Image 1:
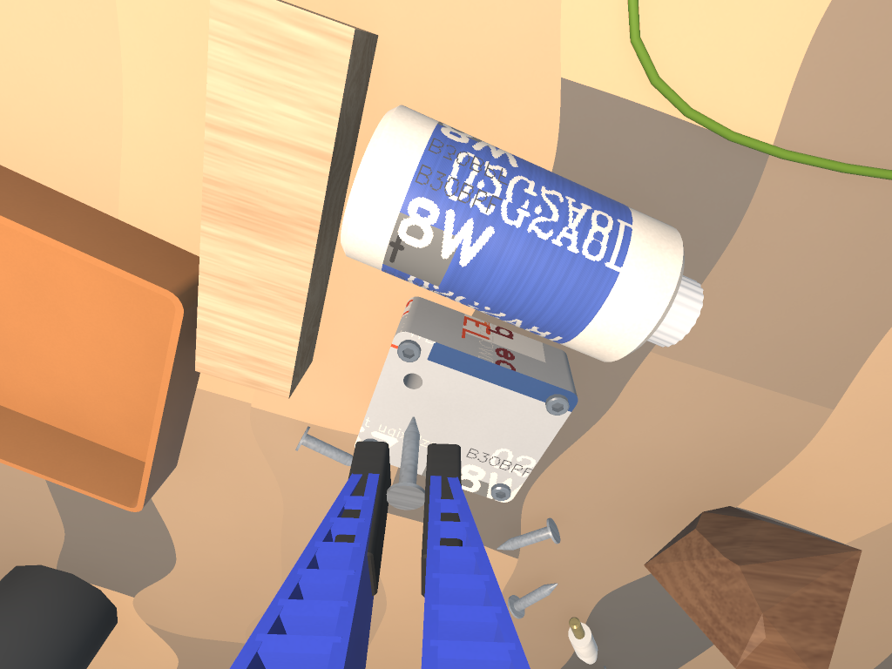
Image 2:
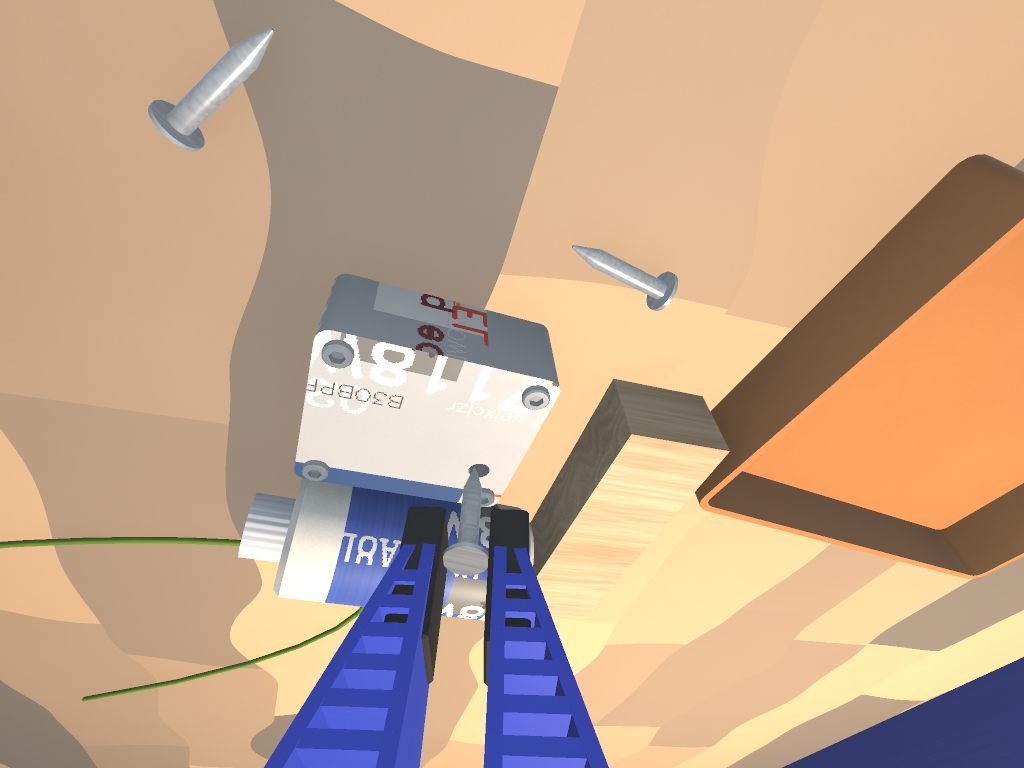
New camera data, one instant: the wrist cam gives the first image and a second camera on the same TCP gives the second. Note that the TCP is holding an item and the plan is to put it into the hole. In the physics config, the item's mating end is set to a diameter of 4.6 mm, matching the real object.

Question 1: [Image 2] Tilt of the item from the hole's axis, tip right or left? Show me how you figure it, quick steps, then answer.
Tip at (474, 468)
20 mm back along its center line: (468, 532)
If it were straight, that would be at (476, 537)
The difference has a component of 7.4 px left
At about 4.37 px/mm, that's 7.4 / 4.37 = 1.7 mm
Its back end leans asin(1.7 / 20) = 5° that way, so its tip points right
=> right

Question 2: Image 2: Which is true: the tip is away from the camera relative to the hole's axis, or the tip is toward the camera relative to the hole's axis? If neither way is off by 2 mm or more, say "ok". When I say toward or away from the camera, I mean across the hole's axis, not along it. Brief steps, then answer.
Image 2: tip at (474, 468), hole at (478, 470)
Image 1: tip at (413, 417), hole at (413, 381)
Let g be the gap along the axis, d the offset away from image 2's camera, and s the offset to the right in image 2
s ≈ -1.1 mm
In image 2 it looks -0.5 mm out along the axis: 0.78 g + 0.62 d = -0.5
In image 1 it looks 10.4 mm out along the axis: 0.6 g - 0.78 d + 0.17 s = 10.4
Solving: g = 6.3 mm, d = -8.7 mm
=> toward

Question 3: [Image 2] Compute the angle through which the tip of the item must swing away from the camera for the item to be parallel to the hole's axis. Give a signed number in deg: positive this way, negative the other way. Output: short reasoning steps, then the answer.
Tip at (474, 468)
20 mm back along its center line: (468, 532)
If it were straight, that would be at (476, 537)
The difference has a component of 5.0 px toward the camera
At about 2.42 px/mm, that's 5.0 / 2.42 = 2.1 mm
Its back end leans asin(2.1 / 20) = 6° that way, so its tip points away from the camera
=> -6

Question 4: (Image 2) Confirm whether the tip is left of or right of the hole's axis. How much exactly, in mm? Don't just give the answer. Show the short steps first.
Tip at (474, 468), hole at (478, 470)
Gap along the axis ≈ 6.3 mm
Pushed straight in, it lands at (474, 450)
Its miss has a component of 4.1 px left
Scale that way ≈ 3.67 px/mm
Offset = 4.1 / 3.67 = 1.1 mm
=> 1.1 mm left
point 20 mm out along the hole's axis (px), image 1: (401, 425)
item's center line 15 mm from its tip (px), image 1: (409, 457)
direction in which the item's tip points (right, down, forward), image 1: [0.02, -0.58, 0.81]
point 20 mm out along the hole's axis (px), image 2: (480, 534)
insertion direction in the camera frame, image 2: [-0.06, -0.66, 0.75]
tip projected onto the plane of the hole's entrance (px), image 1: (416, 404)

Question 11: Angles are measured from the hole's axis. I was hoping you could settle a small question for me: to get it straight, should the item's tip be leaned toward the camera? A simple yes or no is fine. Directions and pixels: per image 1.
No

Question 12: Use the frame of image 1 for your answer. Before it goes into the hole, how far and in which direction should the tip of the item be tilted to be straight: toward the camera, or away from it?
5° away from the camera

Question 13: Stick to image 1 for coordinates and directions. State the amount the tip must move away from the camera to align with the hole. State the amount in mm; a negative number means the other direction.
-8.3

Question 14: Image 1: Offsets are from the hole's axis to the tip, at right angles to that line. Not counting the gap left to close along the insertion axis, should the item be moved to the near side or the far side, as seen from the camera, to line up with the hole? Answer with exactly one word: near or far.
near
